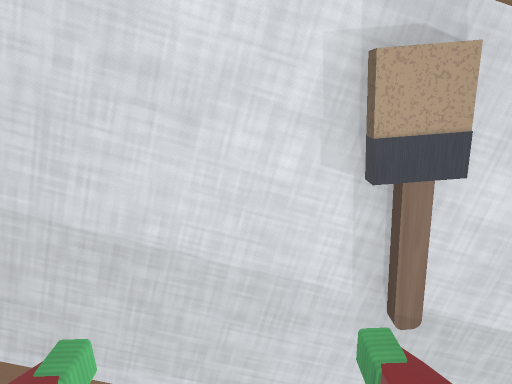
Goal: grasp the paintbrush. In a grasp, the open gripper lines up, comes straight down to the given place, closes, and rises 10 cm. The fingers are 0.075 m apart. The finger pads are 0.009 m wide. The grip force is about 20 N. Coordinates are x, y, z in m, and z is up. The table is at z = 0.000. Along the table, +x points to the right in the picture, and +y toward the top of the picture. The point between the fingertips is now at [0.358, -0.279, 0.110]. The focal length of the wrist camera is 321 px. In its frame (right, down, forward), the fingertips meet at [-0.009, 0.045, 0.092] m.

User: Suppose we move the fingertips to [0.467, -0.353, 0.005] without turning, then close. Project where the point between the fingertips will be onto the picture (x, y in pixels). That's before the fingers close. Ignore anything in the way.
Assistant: [402, 315]

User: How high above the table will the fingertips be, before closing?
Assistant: 0.005 m

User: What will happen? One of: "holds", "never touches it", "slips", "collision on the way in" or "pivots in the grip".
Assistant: holds

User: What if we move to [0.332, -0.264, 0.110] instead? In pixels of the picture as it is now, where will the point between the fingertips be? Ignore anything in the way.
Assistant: [127, 304]

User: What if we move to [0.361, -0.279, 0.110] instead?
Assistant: [237, 347]

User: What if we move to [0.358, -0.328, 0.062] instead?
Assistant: [236, 355]

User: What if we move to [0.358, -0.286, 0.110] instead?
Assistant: [226, 367]

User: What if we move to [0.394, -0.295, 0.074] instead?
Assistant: [321, 311]
